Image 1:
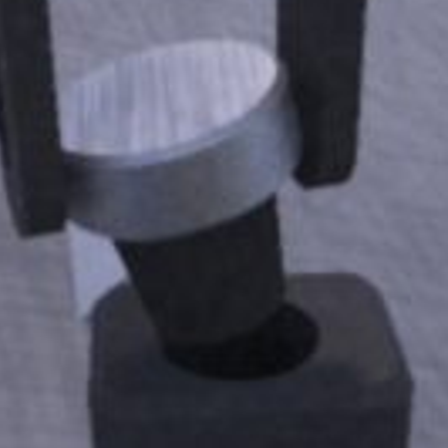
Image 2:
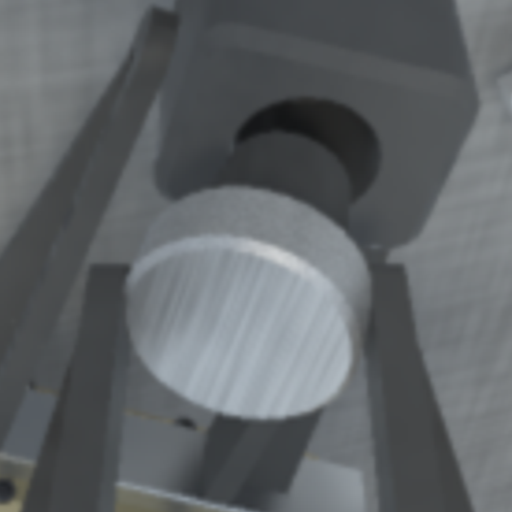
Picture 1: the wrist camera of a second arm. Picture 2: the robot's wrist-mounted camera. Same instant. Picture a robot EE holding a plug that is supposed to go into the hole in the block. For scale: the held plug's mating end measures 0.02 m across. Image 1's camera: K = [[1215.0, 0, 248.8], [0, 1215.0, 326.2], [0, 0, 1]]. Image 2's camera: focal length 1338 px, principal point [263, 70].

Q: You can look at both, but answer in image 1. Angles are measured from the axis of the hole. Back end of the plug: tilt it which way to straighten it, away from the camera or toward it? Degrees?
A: Away from the camera, 4°
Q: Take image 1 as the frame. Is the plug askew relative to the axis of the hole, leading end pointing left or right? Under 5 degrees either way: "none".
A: Right
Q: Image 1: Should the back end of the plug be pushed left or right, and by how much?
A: Right, 12°
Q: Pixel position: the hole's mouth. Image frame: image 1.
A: [238, 334]
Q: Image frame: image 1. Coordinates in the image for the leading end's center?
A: [218, 300]
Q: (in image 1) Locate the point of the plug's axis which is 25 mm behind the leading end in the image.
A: [165, 116]
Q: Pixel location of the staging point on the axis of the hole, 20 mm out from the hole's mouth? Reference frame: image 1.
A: [236, 187]
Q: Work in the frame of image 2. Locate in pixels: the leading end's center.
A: [286, 184]
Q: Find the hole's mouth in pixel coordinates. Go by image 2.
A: [304, 159]
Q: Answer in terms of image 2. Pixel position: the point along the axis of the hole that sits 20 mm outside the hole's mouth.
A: [310, 262]
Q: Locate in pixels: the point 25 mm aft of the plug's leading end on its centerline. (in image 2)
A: [242, 320]
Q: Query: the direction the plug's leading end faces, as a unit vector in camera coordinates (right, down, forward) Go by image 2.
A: [0.22, -0.55, 0.81]
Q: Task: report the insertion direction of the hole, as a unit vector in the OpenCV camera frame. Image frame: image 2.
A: [-0.01, -0.57, 0.82]
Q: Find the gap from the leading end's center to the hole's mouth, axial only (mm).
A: 5 mm
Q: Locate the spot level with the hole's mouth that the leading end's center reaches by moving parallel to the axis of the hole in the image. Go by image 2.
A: [285, 158]
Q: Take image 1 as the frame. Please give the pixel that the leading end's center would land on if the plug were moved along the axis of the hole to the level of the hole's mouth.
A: [218, 338]
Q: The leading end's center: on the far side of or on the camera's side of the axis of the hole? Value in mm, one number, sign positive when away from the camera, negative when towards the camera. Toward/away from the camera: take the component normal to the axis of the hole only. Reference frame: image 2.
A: 0
